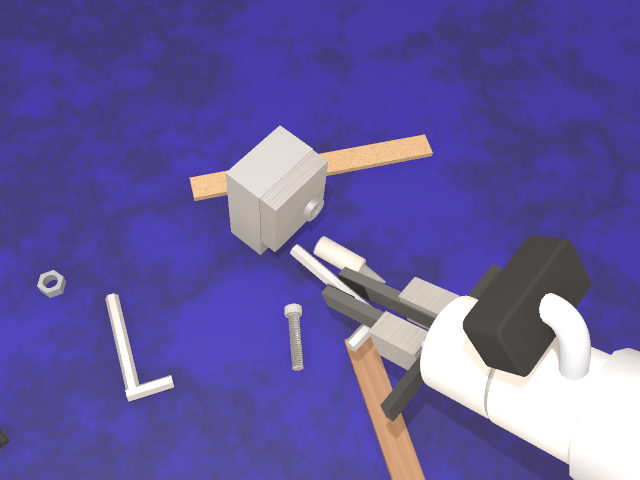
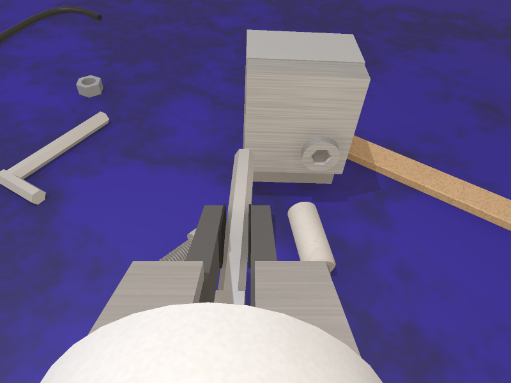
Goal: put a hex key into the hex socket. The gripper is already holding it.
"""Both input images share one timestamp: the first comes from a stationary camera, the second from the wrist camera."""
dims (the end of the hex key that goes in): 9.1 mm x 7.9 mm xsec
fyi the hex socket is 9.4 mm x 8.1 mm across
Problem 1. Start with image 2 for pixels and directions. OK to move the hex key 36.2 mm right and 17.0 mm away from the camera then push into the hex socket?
No. Tilt the hex key's rear end 3 degrees right, pivoting on its tip. Roll it 2 degrees clockwise, as seen from its rear end. Then make that move, and guide it straight in.
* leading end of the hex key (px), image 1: (293, 248)
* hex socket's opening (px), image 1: (315, 210)
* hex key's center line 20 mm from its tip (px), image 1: (315, 266)
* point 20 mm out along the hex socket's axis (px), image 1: (337, 226)
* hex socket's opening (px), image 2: (320, 157)
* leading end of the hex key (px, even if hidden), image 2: (244, 154)
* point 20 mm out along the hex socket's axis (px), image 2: (326, 185)
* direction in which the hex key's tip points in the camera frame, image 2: [0.05, -0.72, 0.69]
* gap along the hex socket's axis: 12.0 mm
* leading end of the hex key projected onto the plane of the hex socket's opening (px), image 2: (245, 138)
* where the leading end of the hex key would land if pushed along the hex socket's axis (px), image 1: (280, 238)
